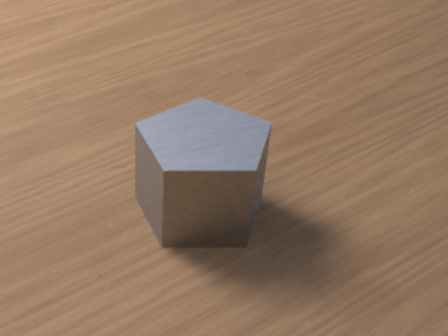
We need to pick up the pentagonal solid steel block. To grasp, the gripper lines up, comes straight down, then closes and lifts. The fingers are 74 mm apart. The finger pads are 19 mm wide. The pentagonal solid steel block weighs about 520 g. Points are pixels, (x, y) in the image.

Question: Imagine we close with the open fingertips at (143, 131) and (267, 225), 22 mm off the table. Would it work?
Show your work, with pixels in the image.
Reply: Way in: clear.
The fingers overlap it by 15 mm from their tips.
Width at the pads: 49 mm
Once gripped, the pads press on it head-on.
Weight: about 520 g
Center of mass: (202, 174), 4 mm horizontally from the middle of where it's gripped
The pads can hold that.
Answer: Yes
